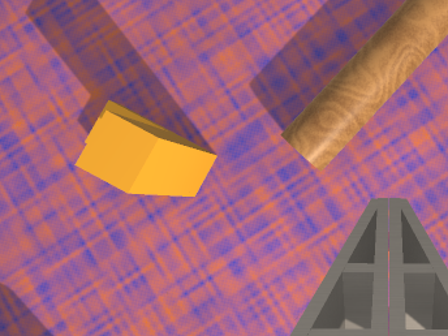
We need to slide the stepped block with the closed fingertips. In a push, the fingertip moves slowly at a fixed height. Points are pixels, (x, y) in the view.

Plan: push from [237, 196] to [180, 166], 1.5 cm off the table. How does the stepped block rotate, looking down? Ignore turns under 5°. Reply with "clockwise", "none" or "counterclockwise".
none
